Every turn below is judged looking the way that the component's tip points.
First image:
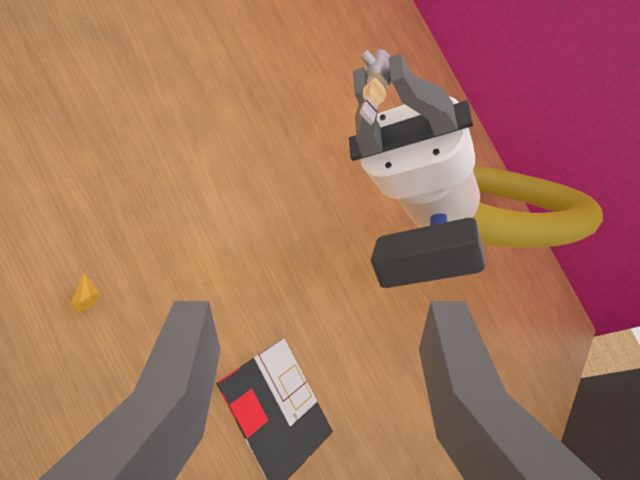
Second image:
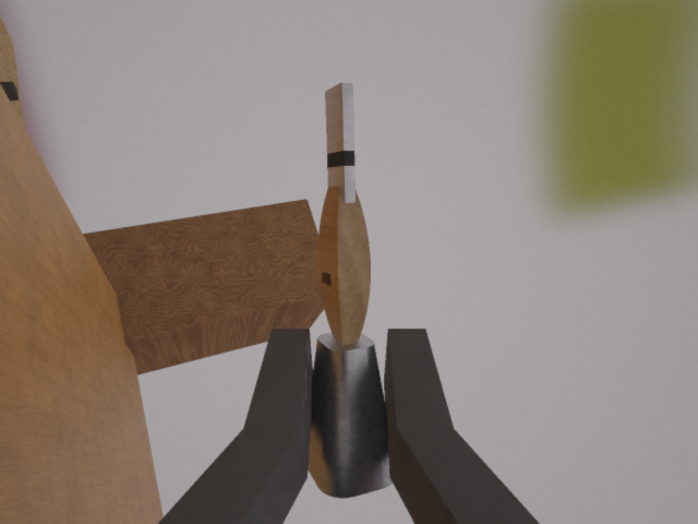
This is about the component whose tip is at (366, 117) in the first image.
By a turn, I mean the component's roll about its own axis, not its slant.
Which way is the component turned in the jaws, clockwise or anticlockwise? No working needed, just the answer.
clockwise
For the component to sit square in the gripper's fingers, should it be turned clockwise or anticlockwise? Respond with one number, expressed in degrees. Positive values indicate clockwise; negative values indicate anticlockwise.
-22
